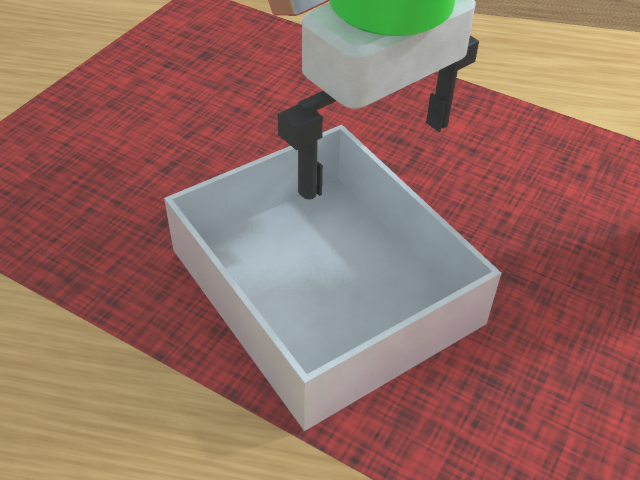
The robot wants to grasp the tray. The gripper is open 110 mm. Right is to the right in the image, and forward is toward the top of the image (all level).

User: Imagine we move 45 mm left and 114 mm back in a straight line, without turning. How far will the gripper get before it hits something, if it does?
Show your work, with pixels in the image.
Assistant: Path of the gripper's tip: (376, 157) to (312, 279)
Height above the table: 58 mm to 58 mm
Nothing is in the way.
Answer: All the way
